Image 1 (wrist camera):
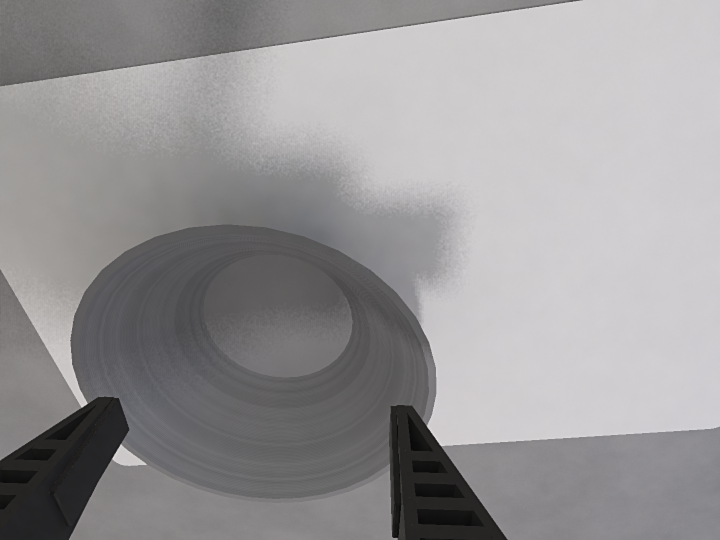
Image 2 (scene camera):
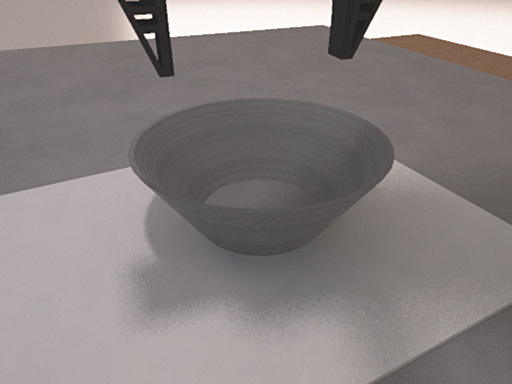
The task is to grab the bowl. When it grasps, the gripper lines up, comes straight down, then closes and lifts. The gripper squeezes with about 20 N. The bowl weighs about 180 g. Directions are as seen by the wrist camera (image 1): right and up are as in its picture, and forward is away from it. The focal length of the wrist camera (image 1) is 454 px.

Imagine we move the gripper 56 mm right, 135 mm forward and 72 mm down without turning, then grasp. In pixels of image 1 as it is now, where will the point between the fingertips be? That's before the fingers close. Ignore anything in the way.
(404, 466)

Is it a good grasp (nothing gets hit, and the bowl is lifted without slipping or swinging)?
No.
